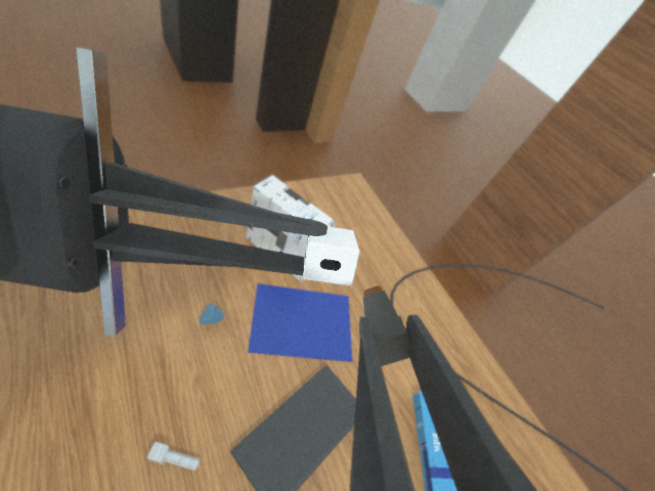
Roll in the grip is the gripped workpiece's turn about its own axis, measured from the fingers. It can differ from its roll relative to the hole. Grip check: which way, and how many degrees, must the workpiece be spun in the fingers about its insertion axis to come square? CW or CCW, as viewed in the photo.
CW 17°
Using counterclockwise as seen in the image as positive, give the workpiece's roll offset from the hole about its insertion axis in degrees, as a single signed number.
29
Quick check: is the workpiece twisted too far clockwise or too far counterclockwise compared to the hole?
counterclockwise
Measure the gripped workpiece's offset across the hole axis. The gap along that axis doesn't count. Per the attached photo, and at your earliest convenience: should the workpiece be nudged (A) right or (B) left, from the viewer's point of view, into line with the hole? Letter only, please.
B
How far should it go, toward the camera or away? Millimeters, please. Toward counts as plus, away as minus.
+13.6 mm
